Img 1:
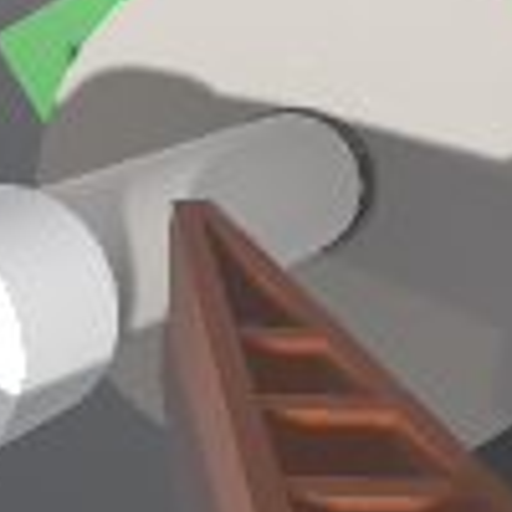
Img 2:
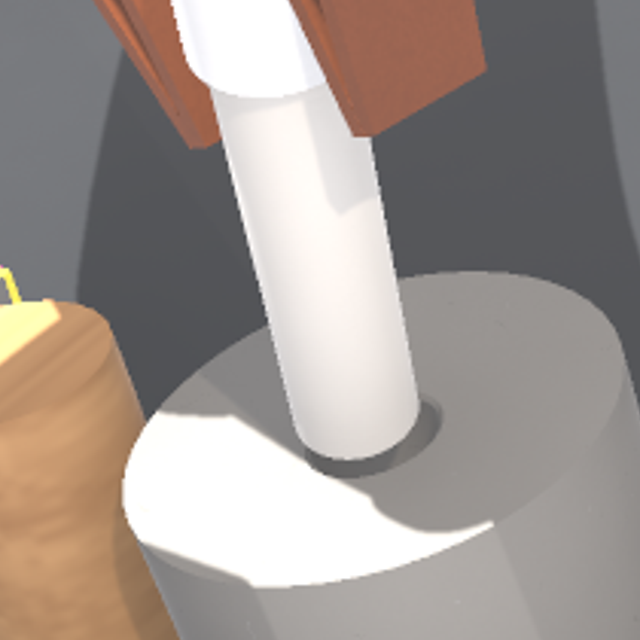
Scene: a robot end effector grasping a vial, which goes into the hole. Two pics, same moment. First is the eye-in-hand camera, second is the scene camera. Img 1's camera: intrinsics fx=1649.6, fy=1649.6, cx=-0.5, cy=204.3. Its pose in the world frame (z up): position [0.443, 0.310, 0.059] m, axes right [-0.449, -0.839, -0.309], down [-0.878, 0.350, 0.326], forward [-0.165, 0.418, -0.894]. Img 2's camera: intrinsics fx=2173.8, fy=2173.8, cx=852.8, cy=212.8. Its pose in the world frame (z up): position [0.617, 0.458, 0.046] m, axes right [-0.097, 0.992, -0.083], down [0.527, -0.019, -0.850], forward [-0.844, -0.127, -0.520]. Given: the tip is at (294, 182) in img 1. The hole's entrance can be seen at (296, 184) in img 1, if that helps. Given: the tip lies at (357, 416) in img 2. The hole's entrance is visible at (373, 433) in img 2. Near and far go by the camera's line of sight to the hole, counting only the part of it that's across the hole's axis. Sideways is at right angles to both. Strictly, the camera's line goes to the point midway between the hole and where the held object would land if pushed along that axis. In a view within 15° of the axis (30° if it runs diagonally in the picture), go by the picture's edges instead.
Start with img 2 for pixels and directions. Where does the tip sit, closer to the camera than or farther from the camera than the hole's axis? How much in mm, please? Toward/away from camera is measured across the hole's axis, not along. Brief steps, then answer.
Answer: Img 2: tip at (357, 416), hole at (373, 433)
Img 1: tip at (294, 182), hole at (296, 184)
Let g be the gap along the axis, d the offset away from img 2's camera, and s the offset to the right in img 2
s ≈ -1.2 mm
In img 2 it looks 2.8 mm out along the axis: 0.84 g + 0.55 d = 2.8
In img 1 it looks -0.3 mm across the axis (right is positive): 0.91 d - 0.41 s = -0.3
Solving: g = 3.9 mm, d = -0.9 mm
Answer: 0.9 mm closer
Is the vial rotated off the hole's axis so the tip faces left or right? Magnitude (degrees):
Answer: 5° left
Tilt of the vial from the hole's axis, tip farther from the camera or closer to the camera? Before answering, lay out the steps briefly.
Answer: If it were straight, the vial would be seen about 57° from end-on
It's seen about 41° from end-on
Its back end leans 57 - 41 = 16° closer to the camera, so its tip points farther from the camera
Answer: Farther
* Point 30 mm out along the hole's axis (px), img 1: (274, 269)
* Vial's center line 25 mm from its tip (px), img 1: (206, 219)
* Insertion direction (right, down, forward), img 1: [0.24, -0.29, 0.93]
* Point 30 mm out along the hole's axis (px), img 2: (305, 241)
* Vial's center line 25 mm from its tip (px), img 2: (329, 284)
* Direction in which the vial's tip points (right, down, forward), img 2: [-0.02, 0.71, 0.71]
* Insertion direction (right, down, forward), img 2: [0.17, 0.84, 0.51]
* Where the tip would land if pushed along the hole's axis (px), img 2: (366, 439)
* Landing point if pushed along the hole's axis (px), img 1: (297, 172)
